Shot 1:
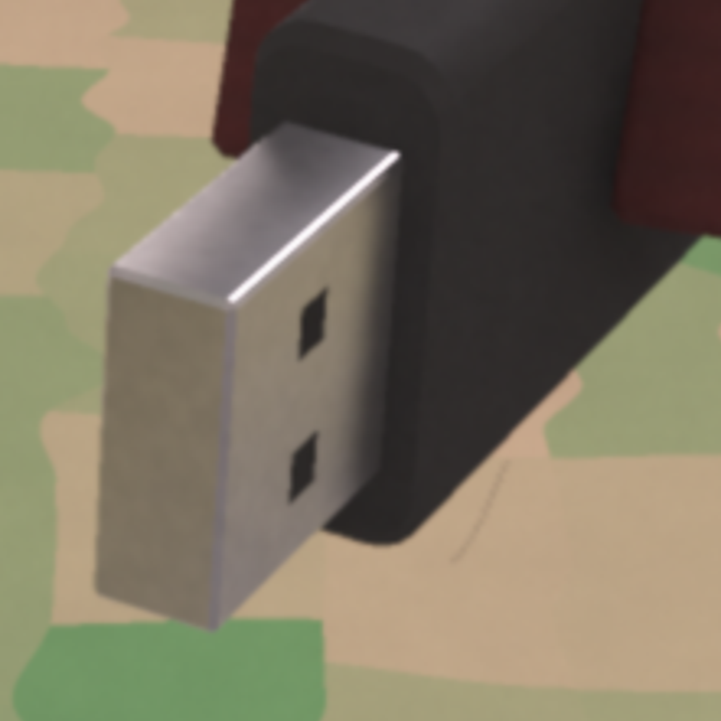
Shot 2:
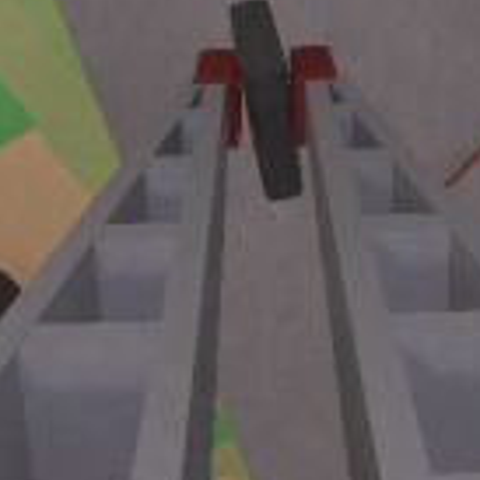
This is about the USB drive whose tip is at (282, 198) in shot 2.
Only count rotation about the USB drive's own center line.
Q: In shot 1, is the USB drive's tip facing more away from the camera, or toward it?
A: Toward
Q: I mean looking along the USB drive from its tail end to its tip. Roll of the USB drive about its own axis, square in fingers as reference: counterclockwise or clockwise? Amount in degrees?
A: 9.3° counterclockwise
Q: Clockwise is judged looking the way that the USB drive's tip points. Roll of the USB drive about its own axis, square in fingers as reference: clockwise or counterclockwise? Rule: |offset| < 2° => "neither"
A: Counterclockwise
